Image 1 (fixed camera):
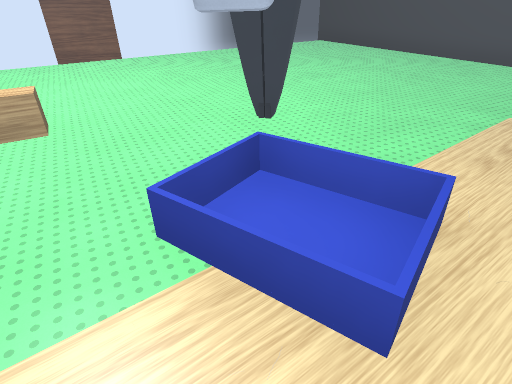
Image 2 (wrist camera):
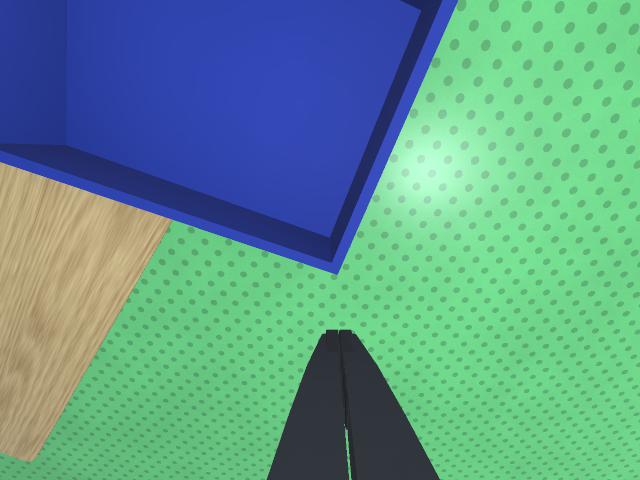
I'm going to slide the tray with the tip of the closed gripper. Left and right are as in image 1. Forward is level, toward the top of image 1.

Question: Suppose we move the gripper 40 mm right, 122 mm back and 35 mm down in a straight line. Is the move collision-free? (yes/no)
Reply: no
